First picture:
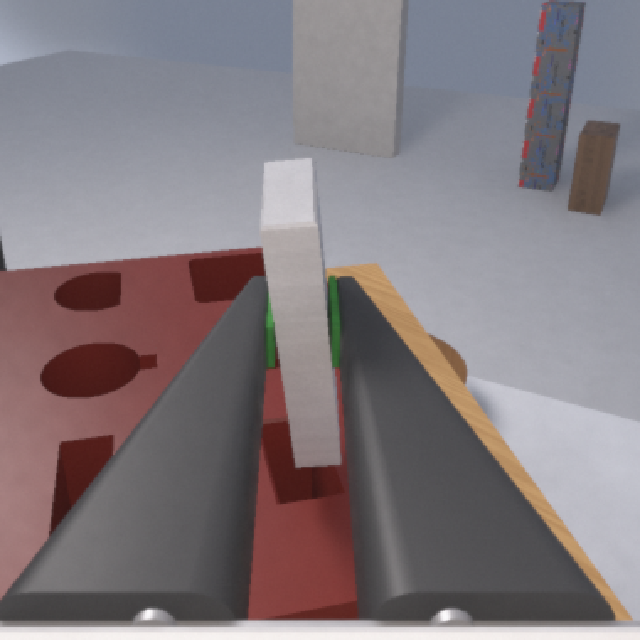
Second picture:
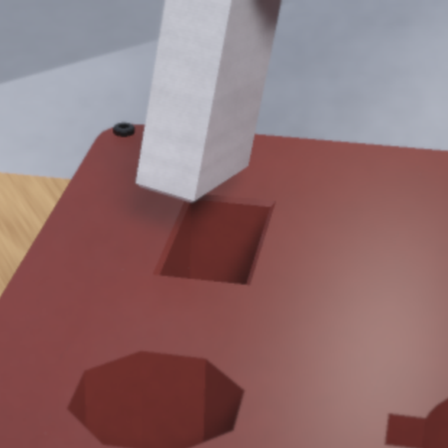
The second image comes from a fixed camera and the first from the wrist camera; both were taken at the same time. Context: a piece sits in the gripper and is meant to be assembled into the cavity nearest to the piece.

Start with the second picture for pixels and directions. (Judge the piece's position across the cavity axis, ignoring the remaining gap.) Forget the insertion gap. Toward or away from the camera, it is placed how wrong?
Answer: Too far away from the camera
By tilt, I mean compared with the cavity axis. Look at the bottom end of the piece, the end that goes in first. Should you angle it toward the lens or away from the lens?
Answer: away
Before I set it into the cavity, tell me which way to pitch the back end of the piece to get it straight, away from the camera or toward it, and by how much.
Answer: Toward the camera by 8°
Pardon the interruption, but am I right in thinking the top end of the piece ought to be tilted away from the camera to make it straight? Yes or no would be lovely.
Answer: No
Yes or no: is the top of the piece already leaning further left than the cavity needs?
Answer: no
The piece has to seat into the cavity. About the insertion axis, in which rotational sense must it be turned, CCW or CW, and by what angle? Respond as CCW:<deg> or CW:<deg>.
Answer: CCW:13
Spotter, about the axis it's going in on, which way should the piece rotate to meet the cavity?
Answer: Counterclockwise
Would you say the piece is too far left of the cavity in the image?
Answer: Yes
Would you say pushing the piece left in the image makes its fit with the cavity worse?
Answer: Yes
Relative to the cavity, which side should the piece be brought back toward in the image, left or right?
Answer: Right
